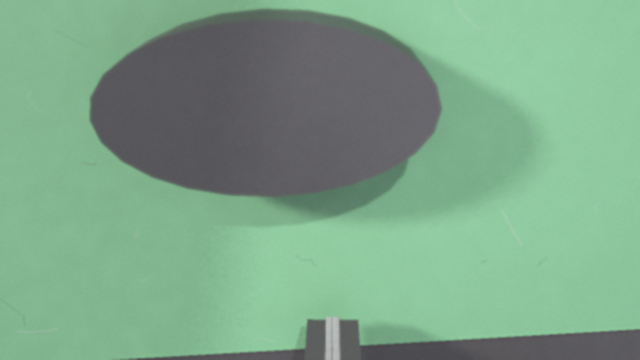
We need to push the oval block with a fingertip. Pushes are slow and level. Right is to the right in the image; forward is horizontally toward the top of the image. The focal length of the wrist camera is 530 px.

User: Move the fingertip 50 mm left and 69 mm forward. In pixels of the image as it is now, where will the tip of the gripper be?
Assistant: [96, 92]

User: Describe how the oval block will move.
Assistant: It slides, and turns clockwise by about 30° (seen from above).
